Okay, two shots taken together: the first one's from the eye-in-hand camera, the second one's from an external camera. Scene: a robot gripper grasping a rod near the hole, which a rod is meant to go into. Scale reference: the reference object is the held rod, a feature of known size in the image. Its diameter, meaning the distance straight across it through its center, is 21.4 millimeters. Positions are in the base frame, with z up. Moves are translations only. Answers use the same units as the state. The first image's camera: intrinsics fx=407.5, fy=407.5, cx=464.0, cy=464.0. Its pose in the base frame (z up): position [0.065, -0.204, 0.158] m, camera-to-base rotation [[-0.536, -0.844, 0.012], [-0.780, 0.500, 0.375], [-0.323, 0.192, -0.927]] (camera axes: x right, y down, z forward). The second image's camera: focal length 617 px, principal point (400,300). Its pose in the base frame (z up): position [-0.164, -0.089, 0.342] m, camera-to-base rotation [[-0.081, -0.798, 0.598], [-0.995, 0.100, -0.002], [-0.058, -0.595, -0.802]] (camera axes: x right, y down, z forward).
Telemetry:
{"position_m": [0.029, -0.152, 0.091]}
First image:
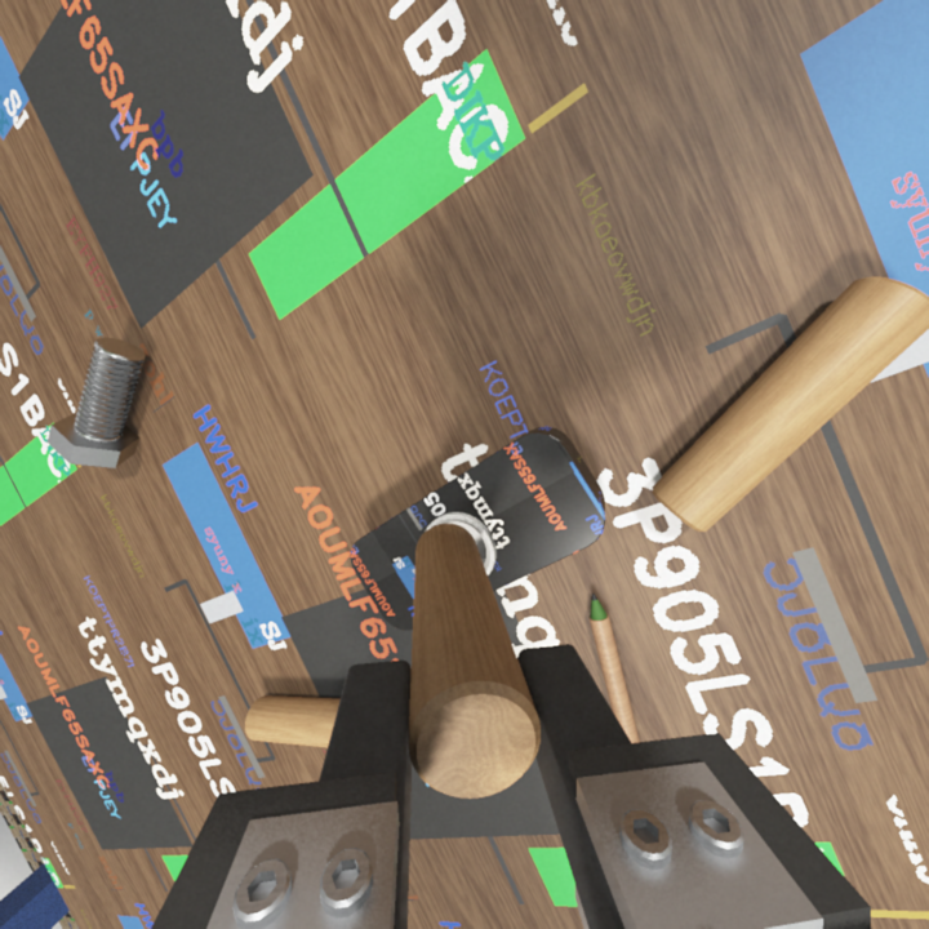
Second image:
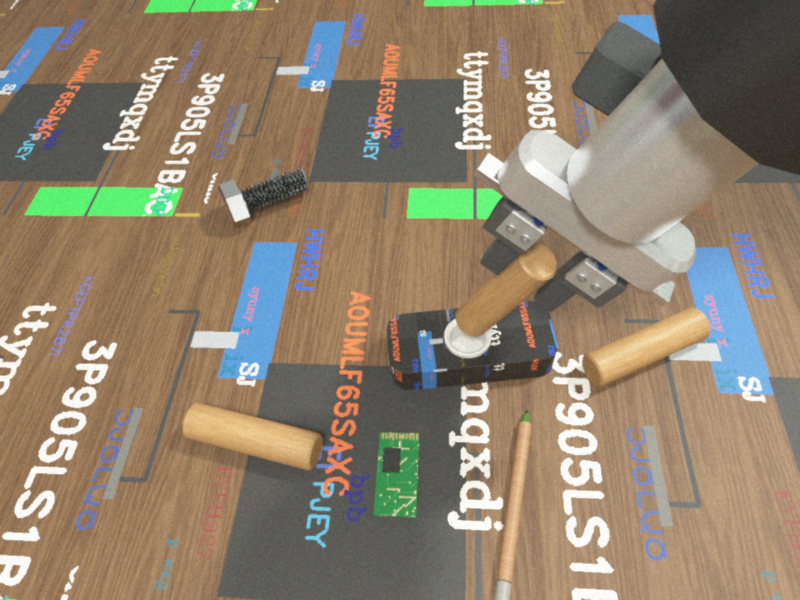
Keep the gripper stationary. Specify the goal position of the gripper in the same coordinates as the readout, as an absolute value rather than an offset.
[0.029, -0.152, 0.091]
